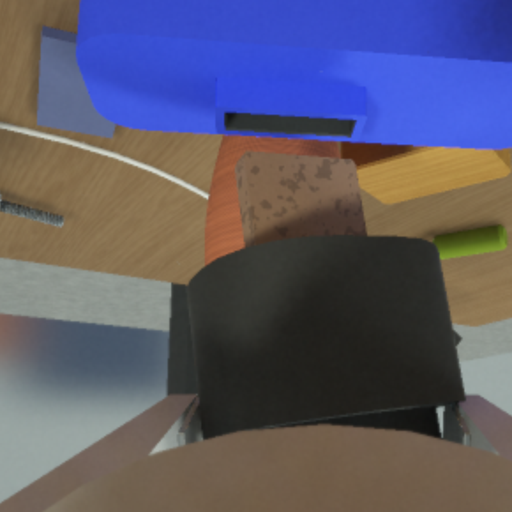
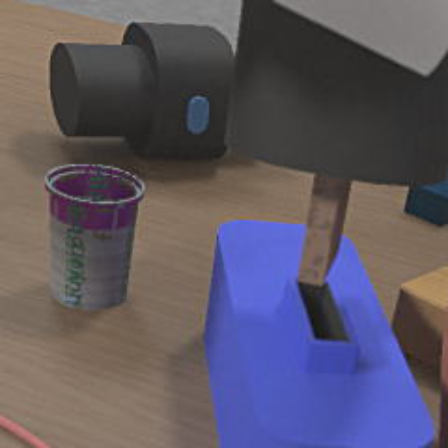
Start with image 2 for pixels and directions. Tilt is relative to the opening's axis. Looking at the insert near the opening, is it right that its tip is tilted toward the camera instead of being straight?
Yes
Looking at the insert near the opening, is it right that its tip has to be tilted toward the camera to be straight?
No
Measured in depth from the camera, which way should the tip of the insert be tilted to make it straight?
Away from the camera
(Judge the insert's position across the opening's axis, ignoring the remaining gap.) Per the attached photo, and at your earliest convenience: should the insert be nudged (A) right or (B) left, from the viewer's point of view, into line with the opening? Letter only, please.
A
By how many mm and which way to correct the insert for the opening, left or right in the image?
3.0 mm right
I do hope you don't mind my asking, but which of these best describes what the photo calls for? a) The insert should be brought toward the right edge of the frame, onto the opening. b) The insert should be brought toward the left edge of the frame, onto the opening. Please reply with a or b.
a
